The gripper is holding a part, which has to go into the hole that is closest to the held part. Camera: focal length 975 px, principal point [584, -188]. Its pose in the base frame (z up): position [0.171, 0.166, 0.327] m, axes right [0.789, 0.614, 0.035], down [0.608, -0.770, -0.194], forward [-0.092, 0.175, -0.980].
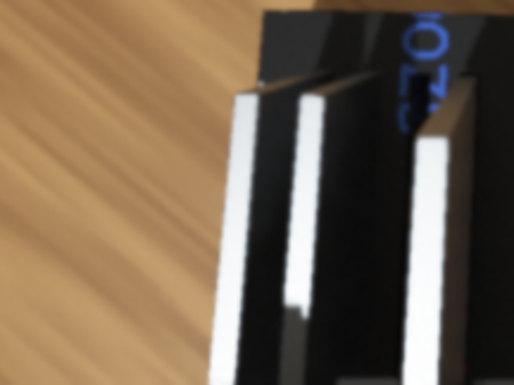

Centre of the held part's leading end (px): [457, 302]
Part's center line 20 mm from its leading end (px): [449, 346]
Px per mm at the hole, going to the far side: 6.6
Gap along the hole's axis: 4 mm
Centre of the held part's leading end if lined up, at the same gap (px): [457, 301]
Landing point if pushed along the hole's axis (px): [459, 295]
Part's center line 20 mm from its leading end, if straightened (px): [444, 345]
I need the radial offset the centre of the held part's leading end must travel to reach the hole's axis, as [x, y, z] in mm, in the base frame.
[0.0, 0.1, 0.0]
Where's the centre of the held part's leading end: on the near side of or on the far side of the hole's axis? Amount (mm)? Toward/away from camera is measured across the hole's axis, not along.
0 mm
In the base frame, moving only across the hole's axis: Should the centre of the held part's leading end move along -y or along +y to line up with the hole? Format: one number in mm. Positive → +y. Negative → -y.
0
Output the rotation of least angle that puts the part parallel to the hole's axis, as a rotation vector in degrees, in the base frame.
[1, -2, 0]
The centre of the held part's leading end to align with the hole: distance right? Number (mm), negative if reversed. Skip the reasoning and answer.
0
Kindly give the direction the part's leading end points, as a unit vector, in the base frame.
[-0.03, -0.02, -1.00]
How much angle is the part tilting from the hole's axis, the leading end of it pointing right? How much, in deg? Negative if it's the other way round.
-2.1
